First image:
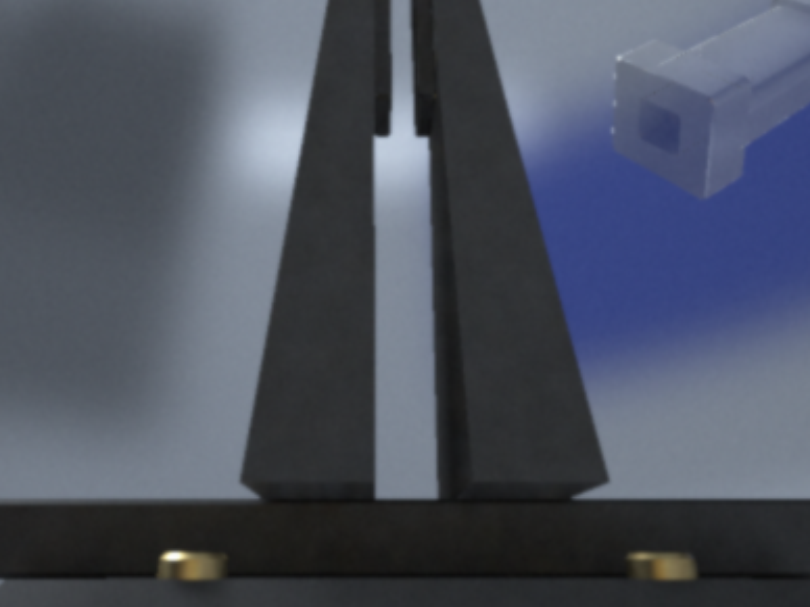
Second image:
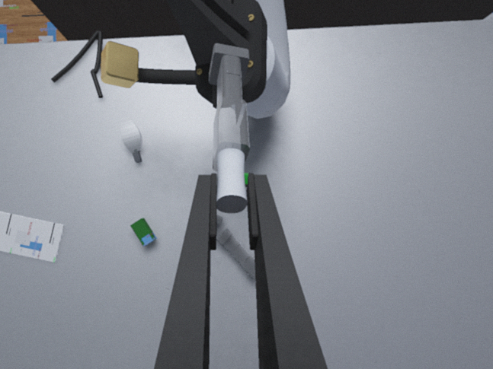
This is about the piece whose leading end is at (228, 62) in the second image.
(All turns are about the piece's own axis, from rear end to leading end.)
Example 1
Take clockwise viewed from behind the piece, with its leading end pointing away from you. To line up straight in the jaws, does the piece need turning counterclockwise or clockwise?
counterclockwise
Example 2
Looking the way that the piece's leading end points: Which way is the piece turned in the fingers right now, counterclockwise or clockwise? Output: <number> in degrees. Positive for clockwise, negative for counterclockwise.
11
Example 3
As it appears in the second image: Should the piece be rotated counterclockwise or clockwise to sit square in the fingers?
counterclockwise
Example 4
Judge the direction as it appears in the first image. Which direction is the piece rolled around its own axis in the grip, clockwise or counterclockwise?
counterclockwise
